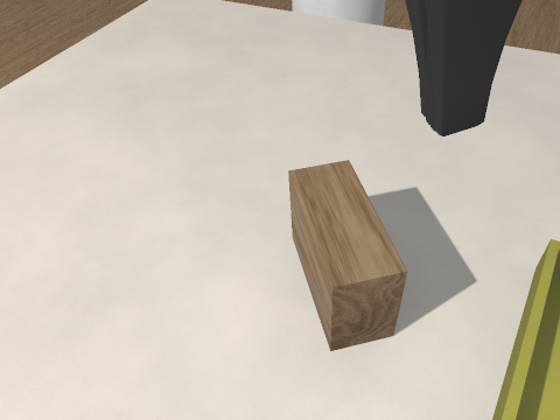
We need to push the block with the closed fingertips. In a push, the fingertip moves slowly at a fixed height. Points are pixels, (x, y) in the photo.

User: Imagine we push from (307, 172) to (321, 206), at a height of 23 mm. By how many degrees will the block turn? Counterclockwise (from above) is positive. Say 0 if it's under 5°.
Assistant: 0
